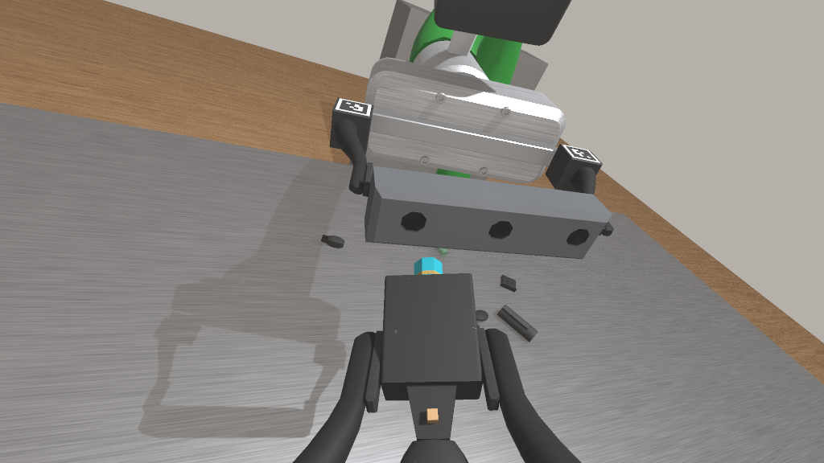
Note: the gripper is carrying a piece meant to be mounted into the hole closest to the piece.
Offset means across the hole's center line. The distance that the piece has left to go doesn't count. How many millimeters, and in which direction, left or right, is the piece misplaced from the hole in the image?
1.4 mm, right

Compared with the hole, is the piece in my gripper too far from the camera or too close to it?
It's too close to the camera.

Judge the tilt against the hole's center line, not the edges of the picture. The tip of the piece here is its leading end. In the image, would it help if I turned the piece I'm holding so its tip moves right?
No

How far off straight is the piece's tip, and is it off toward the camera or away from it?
5.6°, toward the camera

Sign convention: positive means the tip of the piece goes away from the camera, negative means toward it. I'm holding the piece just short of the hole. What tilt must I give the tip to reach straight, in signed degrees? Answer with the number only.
5.6
